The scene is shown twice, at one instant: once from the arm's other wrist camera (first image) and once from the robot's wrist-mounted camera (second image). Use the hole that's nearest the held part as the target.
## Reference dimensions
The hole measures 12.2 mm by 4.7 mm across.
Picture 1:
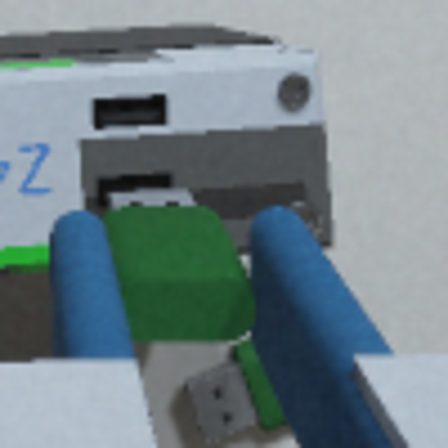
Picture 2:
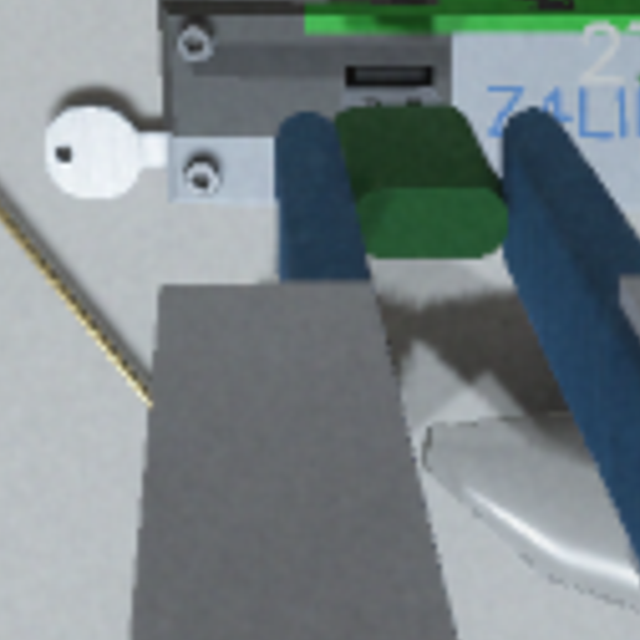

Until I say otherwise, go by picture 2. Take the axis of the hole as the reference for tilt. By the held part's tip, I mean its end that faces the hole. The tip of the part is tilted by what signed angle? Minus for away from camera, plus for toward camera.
-8°
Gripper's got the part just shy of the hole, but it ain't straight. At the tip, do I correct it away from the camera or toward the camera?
Toward
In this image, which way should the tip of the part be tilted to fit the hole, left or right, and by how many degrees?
Right, 7 degrees
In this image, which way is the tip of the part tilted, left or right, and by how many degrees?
Left, 7 degrees
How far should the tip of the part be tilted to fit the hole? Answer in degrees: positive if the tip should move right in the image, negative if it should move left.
+7°
